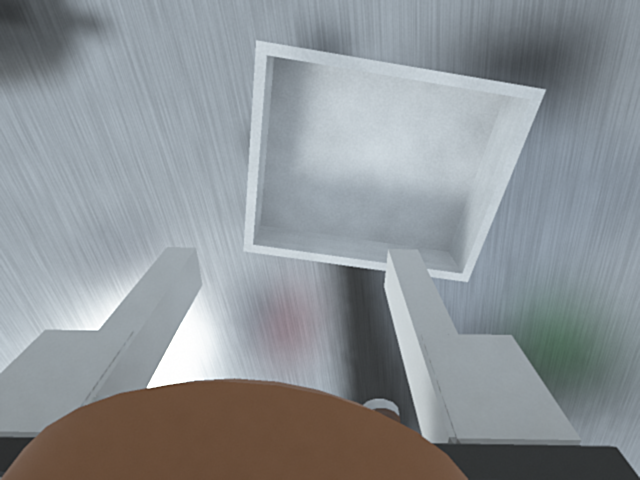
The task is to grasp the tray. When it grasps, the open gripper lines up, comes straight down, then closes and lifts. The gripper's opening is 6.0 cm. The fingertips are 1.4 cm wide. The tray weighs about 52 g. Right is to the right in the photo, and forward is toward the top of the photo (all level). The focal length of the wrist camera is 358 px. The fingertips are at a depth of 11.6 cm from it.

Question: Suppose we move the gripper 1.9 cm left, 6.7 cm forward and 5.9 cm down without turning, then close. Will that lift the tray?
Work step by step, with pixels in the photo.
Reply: Open fingertips: (173, 37) and (327, 37)
Their height above the table: 0.7 cm
Way in: a finger hits the tray at (330, 54).
Answer: No.

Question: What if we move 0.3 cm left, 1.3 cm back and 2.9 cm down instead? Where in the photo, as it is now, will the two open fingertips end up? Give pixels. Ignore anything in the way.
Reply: (220, 255) and (365, 256)

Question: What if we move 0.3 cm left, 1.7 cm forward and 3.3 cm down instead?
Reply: (211, 182) and (367, 183)

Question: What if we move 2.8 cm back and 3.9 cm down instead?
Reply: (236, 272) and (367, 273)
